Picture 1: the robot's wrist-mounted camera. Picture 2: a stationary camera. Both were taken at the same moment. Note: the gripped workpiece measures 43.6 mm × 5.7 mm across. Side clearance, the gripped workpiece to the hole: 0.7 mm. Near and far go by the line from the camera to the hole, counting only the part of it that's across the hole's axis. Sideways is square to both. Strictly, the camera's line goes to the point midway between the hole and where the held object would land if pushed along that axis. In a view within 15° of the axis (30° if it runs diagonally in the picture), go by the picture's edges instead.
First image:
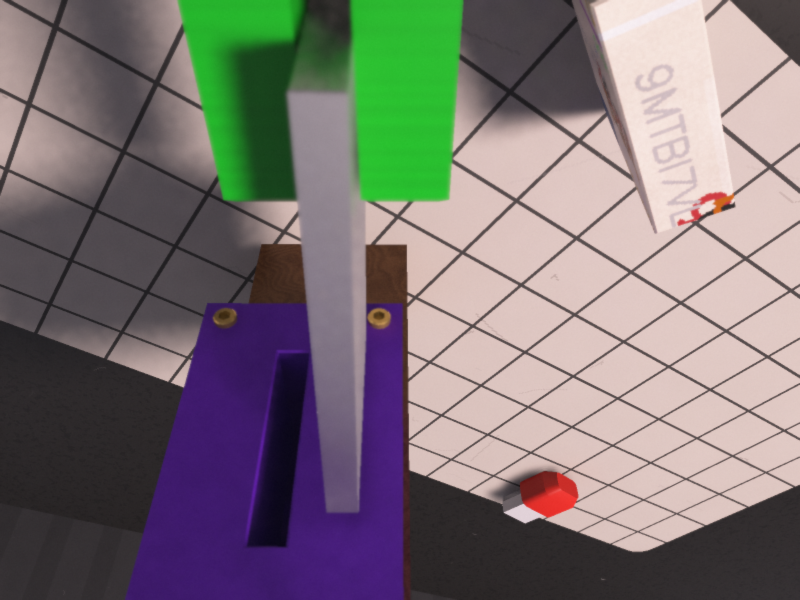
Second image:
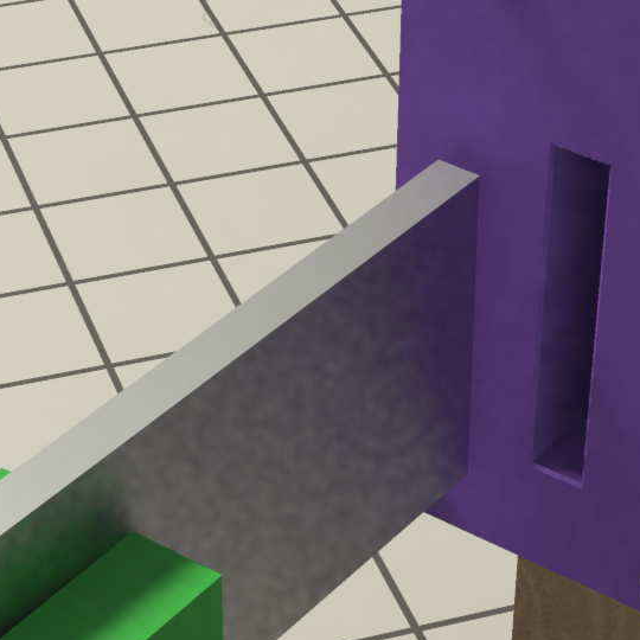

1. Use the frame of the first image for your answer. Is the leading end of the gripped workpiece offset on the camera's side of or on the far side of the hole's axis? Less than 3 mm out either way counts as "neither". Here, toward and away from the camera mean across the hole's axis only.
neither
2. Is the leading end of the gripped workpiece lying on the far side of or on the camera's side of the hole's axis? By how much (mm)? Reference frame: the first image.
far side, 1 mm
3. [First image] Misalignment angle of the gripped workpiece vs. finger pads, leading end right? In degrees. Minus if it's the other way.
-2
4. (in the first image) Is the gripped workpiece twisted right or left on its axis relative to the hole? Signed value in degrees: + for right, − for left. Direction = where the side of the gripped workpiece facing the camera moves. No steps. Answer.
0
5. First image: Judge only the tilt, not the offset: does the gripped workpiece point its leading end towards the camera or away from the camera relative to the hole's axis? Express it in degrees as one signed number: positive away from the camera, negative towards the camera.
-1
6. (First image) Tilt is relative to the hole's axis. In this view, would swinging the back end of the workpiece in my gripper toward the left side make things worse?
No
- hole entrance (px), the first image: (281, 437)
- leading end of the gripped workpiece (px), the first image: (348, 413)
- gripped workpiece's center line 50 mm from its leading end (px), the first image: (341, 219)
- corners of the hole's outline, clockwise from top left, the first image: (278, 351), (309, 351), (285, 545), (246, 545)
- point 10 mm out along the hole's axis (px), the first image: (275, 409)
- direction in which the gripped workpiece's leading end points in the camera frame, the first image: [-0.03, 0.71, 0.70]
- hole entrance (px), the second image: (567, 323)
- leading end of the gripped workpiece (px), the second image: (454, 321)
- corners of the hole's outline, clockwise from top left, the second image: (553, 147), (608, 167), (579, 485), (529, 463)
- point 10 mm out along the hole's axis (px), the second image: (520, 363)
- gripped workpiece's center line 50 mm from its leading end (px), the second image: (184, 538)
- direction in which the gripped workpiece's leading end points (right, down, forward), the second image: [0.62, -0.49, 0.62]
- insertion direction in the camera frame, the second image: [0.59, -0.49, 0.64]
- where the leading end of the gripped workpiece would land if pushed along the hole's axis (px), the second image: (468, 310)
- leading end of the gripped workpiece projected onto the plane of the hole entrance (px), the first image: (349, 421)
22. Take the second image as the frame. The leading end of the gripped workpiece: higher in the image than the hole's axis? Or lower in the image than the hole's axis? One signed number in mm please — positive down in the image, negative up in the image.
-9
